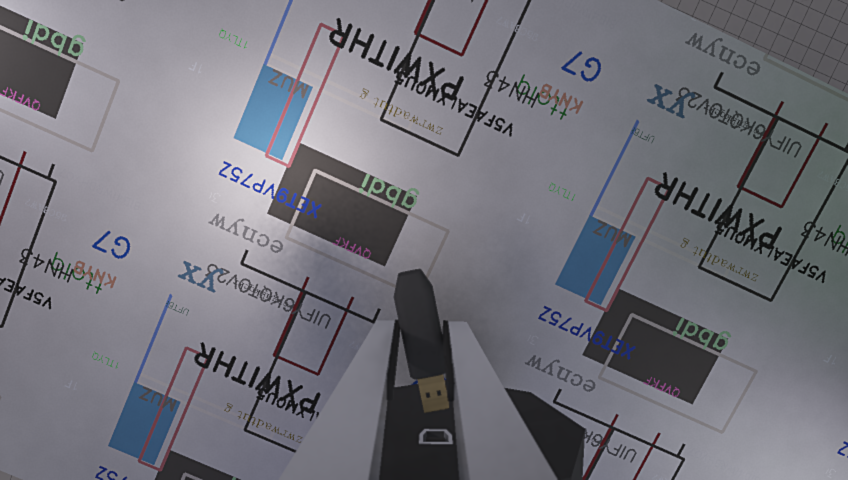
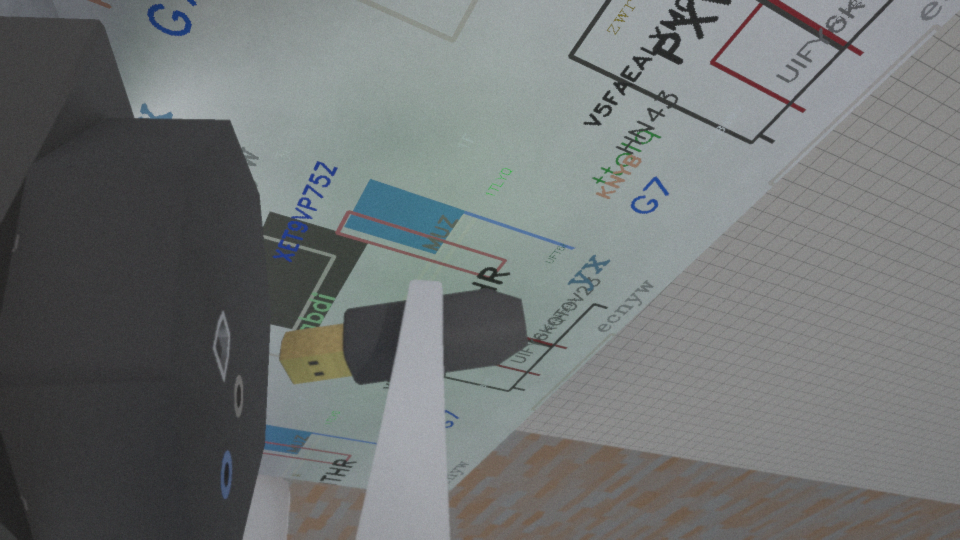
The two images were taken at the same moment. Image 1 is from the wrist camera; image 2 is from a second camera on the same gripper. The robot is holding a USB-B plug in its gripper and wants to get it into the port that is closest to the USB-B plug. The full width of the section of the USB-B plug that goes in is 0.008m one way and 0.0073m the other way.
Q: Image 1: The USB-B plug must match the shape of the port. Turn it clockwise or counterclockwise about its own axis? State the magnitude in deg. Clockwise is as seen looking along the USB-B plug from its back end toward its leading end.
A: 0°
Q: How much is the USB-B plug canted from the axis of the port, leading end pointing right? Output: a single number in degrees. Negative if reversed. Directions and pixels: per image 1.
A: +12
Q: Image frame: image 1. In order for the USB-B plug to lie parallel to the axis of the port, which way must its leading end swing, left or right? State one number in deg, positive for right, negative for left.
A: -12
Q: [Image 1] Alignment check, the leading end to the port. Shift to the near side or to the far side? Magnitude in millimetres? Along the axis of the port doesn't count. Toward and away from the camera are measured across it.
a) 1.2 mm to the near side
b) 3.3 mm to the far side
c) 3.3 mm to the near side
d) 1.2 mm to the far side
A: b
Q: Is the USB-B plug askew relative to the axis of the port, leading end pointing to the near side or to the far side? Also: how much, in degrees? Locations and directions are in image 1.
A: Far side, 1°
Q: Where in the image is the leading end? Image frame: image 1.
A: [436, 405]
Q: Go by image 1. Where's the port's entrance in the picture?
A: [435, 436]
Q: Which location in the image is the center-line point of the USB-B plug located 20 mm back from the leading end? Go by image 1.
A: [424, 347]
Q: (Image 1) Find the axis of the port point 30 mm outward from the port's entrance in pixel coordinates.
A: [437, 348]
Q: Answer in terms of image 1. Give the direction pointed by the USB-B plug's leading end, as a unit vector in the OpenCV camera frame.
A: [0.19, 0.97, 0.14]
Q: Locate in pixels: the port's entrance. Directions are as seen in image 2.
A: [222, 343]
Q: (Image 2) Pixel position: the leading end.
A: [287, 356]
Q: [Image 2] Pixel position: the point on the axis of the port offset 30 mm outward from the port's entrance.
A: [385, 339]
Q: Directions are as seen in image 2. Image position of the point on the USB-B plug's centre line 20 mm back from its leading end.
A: [393, 341]
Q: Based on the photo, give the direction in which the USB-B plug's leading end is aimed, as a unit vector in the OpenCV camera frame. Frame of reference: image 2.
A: [-0.99, 0.15, 0.03]
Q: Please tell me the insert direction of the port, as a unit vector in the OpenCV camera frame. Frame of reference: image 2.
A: [-0.99, 0.01, -0.13]
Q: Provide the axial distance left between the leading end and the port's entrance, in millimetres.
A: 12.0 mm
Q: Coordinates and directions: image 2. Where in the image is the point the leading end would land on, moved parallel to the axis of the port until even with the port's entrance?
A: [220, 358]
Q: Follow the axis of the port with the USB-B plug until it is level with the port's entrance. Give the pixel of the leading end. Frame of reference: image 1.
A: [436, 441]
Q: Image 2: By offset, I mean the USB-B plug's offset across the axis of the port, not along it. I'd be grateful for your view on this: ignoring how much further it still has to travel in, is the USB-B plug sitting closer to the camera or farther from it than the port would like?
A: closer
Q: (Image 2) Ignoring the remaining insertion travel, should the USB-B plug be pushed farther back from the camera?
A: Yes.
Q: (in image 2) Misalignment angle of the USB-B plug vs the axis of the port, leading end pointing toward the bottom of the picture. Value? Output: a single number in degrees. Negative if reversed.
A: +7
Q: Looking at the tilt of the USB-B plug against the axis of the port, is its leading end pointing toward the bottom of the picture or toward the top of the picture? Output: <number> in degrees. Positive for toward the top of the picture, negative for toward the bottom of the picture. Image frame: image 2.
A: -7
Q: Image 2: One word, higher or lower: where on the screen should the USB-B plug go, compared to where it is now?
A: higher
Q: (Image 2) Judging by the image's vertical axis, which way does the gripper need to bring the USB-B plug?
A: Up
